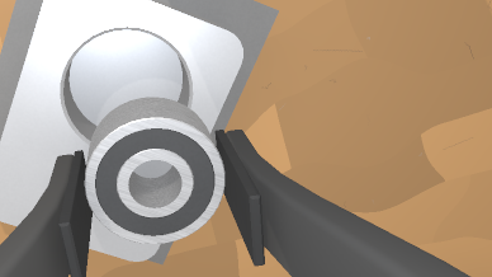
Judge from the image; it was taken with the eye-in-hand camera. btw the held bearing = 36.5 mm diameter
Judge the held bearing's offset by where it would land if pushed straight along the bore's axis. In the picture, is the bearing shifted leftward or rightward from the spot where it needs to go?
It's shifted rightward.
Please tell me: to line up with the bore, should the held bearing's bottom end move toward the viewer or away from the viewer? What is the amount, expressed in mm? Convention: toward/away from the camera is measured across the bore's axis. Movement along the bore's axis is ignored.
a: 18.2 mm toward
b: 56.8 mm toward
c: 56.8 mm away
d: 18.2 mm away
a
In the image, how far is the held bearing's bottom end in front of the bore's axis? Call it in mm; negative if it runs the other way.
-18.2
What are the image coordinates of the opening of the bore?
(126, 94)
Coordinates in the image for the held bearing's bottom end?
(151, 156)
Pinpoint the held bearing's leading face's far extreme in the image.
(156, 211)
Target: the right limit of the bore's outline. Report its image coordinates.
(189, 87)
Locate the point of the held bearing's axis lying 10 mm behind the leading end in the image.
(153, 172)
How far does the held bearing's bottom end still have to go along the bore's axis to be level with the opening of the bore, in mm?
5.0 mm
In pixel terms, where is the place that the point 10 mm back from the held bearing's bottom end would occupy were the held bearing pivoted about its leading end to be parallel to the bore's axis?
(153, 171)
